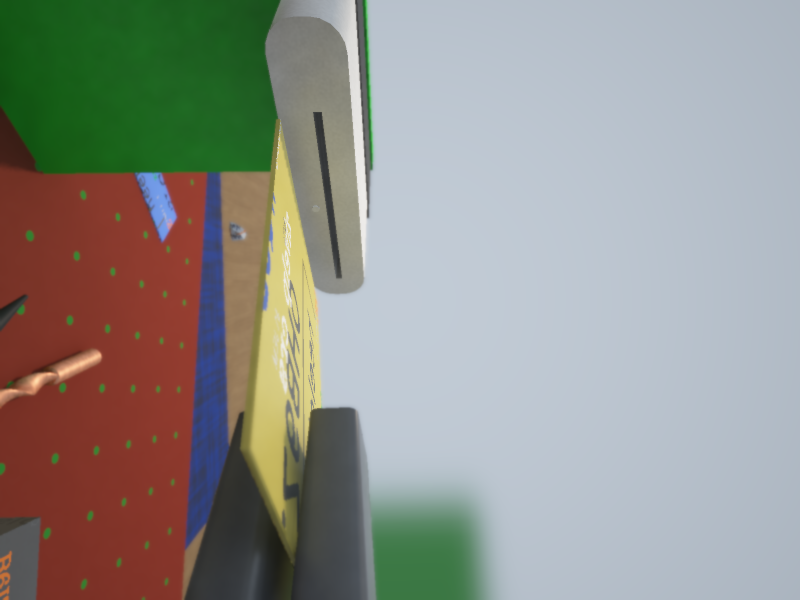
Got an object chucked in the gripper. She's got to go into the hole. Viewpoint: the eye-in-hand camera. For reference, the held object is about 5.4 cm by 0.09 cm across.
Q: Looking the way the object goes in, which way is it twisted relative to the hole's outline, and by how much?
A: Counterclockwise, 2°

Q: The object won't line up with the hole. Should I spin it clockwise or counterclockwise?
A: Spin it 2° clockwise.

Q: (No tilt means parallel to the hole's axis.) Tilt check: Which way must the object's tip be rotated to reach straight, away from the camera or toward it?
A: The tip must be rotated 11° toward the camera.

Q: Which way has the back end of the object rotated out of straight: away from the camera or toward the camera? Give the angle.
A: Toward the camera, 11°

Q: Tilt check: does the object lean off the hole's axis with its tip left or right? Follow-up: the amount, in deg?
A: 5° left

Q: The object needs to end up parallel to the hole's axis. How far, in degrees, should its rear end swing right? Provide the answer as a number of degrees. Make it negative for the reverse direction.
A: -5

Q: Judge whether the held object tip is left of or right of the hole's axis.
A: left

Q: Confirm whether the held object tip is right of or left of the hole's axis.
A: left
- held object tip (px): (299, 223)
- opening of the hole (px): (329, 208)
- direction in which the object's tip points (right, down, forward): [-0.15, -0.63, 0.76]
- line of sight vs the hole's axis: 39°
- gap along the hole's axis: 7.5 mm
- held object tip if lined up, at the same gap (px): (327, 226)
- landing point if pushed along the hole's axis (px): (302, 205)
